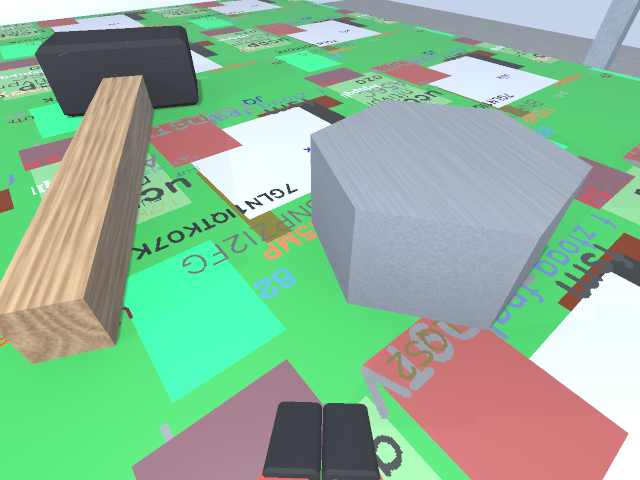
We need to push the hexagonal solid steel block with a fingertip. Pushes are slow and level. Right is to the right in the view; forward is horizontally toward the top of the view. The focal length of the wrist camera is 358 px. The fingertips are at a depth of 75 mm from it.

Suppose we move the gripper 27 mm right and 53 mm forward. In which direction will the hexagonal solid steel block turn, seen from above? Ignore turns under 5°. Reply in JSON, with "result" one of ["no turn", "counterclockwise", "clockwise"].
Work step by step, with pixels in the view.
The push goes from (322, 435) to (406, 256).
In the view, it goes mostly up.
The center of mass is at (429, 198). Projected to the push's height, it's at (426, 211).
The push's line passes through the center of mass.
Pushing up, through the center of mass, slides it with almost no turn.
Answer: {"result": "no turn"}

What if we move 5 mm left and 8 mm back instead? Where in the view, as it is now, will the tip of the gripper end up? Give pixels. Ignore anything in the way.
(297, 479)

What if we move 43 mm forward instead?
(321, 280)
